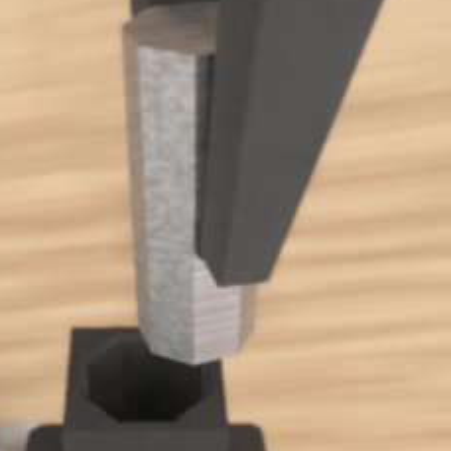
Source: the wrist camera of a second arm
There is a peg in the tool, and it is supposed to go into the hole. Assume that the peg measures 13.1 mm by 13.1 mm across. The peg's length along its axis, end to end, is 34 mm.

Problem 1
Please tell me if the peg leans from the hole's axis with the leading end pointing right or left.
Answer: Right
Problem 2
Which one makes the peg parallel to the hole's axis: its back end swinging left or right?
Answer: Right
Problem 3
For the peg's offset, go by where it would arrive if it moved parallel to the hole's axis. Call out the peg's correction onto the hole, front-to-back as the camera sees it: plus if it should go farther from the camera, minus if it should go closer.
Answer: -1.4 mm
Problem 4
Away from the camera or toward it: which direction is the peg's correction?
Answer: Toward the camera.
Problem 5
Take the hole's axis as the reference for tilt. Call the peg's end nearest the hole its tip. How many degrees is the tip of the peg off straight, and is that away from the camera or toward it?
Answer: 3°, toward the camera
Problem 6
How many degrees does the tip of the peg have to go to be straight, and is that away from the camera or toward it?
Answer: 3°, away from the camera
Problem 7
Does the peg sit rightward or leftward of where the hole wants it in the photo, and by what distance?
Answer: Rightward, 6.1 mm
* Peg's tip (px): (195, 327)
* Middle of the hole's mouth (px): (145, 375)
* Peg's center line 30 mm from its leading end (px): (198, 71)
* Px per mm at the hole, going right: 7.9
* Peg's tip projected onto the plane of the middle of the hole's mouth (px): (193, 368)
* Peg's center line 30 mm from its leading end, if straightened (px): (208, 77)
